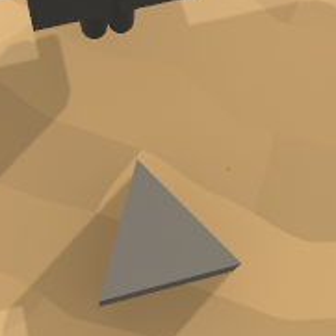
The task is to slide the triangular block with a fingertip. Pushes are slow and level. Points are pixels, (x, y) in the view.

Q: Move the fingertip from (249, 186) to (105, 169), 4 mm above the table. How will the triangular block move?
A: It slides, and turns counterclockwise by about 35° (seen from above).
